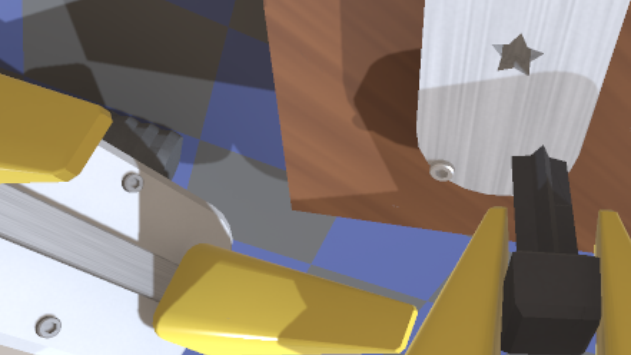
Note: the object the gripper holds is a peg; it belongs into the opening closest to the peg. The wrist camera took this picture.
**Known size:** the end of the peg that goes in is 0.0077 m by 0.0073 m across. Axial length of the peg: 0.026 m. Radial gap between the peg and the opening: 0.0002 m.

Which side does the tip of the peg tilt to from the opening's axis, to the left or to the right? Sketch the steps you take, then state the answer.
Tip at [537, 165]
20 mm back along its center line: [548, 289]
If it were straight, that would be at [530, 287]
The difference has a component of 17.8 px to the right
At about 8.52 px/mm, that's 17.8 / 8.52 = 2.1 mm
Its back end leans asin(2.1 / 20) = 6° that way, so its tip points to the left
So: Left
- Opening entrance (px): [516, 55]
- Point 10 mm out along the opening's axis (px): [512, 95]
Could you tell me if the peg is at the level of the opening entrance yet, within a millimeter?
No
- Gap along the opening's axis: 24.3 mm
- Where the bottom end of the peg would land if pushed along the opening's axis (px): [542, 57]
